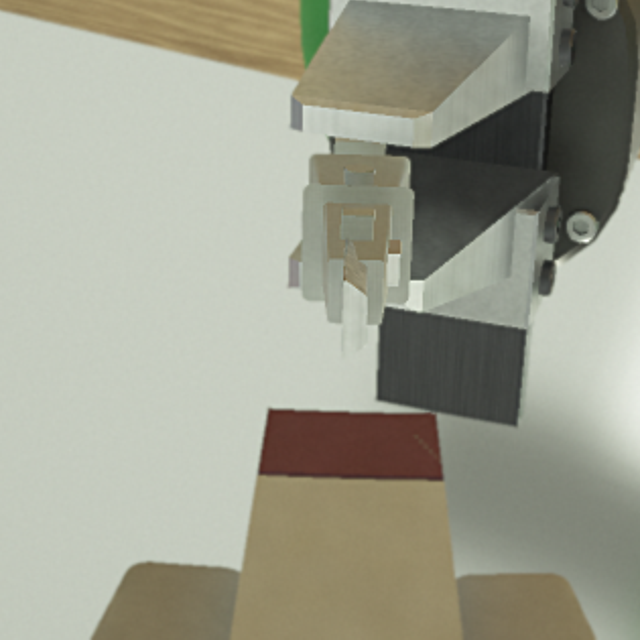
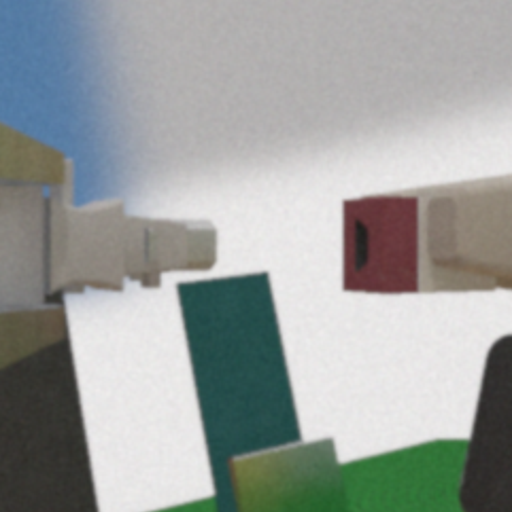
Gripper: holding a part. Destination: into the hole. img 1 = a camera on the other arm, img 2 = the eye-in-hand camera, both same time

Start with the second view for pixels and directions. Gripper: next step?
It's lined up and straight, so guide it straight in.
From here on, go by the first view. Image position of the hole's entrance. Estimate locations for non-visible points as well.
(349, 514)
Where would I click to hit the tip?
(354, 321)
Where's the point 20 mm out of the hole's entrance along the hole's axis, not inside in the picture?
(353, 360)
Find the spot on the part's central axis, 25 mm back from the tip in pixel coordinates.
(357, 216)
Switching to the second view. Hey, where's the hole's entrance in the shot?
(361, 245)
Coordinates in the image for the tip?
(214, 245)
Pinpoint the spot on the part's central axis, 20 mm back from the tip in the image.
(85, 245)
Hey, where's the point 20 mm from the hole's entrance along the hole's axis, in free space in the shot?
(254, 245)
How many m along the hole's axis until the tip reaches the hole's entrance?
0.0269 m
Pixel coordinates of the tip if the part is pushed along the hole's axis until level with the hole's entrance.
(361, 245)
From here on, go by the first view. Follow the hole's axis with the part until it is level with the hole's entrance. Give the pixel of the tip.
(349, 514)
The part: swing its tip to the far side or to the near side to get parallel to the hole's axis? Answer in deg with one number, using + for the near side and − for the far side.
0
